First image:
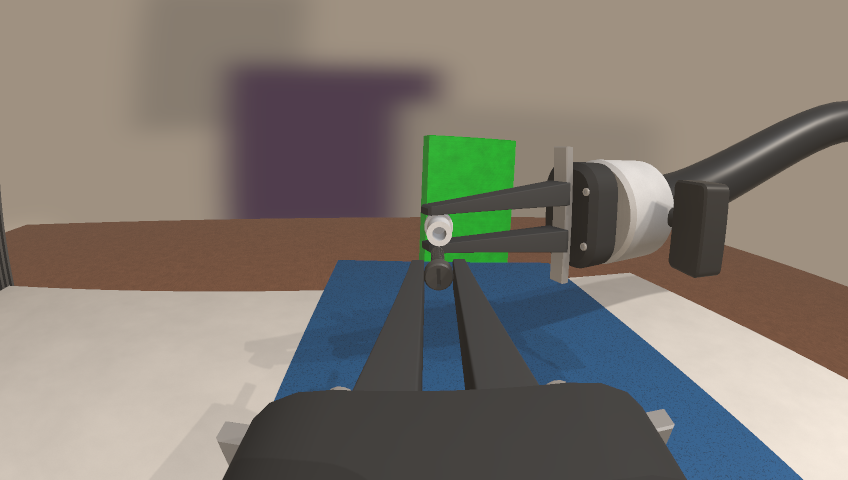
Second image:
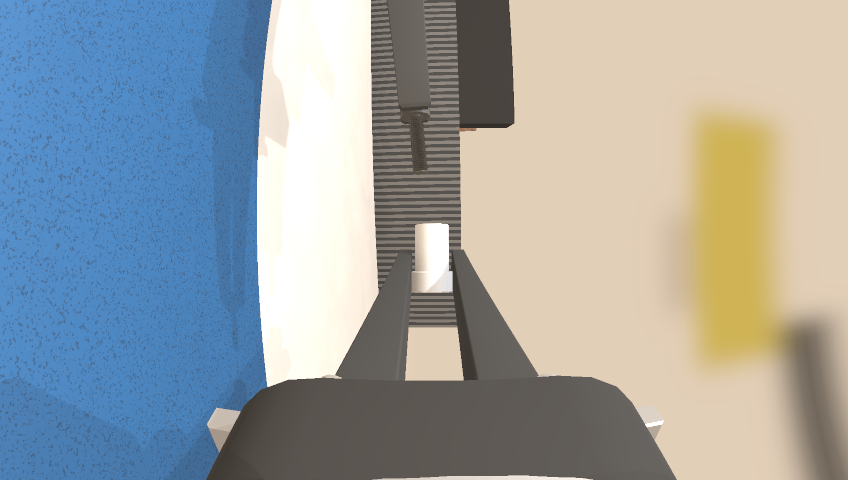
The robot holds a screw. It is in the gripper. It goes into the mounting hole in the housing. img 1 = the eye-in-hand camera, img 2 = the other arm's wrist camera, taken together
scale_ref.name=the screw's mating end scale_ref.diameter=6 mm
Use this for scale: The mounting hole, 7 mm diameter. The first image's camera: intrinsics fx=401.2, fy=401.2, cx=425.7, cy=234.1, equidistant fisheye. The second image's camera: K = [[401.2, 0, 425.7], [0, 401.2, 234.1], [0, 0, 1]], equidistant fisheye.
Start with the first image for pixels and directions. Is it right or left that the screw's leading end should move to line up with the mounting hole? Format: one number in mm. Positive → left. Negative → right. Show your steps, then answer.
Tip at [437, 252], mounting hole at [439, 233]
Gap along the axis ≈ 20.5 mm
Pushed straight in, it lands at [436, 242]
Its miss has a component of 2.4 px left
Scale that way ≈ 2.0 px/mm
Offset = 2.4 / 2.0 = 1.2 mm
Final answer: -1.2
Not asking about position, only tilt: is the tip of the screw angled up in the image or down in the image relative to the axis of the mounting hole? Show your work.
Tip at [437, 252]
20 mm back along its center line: [438, 269]
If it were straight, that would be at [437, 264]
The difference has a component of 4.4 px down in the image
At about 2.38 px/mm, that's 4.4 / 2.38 = 1.8 mm
Its tail end leans asin(1.8 / 20) = 5° that way, so its tip points up in the image
Final answer: up
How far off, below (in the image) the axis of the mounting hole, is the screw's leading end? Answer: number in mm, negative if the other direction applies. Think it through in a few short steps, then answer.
Tip at [437, 252], mounting hole at [439, 233]
Gap along the axis ≈ 20.5 mm
Pushed straight in, it lands at [436, 242]
Its miss has a component of 8.5 px down in the image
Scale that way ≈ 1.96 px/mm
Offset = 8.5 / 1.96 = 4.3 mm
Final answer: 4.3
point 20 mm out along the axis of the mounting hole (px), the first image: [440, 243]
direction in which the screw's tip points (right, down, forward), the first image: [0.01, -0.29, 0.96]
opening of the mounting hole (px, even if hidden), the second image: [431, 225]
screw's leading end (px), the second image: [420, 173]
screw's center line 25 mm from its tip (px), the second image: [415, 113]
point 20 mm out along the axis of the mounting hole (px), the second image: [431, 173]
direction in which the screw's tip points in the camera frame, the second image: [0.09, 0.99, -0.07]
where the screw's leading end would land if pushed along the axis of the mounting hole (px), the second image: [420, 225]
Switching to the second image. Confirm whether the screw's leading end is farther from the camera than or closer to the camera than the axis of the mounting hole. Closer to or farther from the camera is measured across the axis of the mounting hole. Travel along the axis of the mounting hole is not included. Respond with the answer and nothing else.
farther
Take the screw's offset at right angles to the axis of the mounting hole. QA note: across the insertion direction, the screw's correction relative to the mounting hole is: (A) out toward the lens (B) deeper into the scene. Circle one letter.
A
